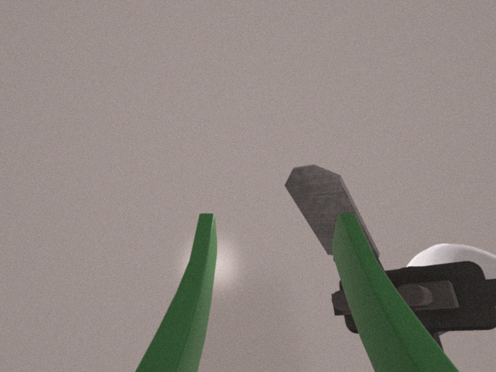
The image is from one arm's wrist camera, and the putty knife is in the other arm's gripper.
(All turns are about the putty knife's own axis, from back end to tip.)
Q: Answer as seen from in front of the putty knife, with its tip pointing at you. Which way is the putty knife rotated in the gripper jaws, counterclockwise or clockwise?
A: clockwise

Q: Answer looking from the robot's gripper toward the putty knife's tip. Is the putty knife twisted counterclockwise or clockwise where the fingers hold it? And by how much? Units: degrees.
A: 14° counterclockwise

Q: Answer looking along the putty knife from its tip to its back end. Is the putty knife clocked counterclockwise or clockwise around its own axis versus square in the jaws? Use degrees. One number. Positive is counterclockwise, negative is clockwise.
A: -14
